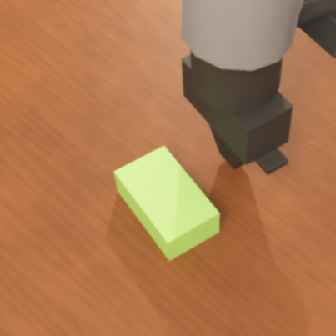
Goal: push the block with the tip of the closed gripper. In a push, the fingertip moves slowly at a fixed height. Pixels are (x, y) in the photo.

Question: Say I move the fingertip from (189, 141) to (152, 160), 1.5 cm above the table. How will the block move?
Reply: It slides, and turns counterclockwise by about 20° (seen from above).
